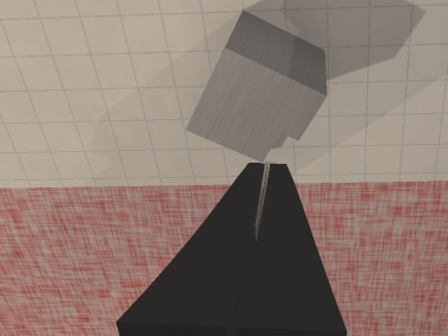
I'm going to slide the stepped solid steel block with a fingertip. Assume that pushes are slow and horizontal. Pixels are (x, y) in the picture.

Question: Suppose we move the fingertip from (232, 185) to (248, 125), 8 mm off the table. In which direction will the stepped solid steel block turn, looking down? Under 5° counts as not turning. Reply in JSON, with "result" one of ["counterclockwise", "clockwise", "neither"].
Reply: {"result": "neither"}
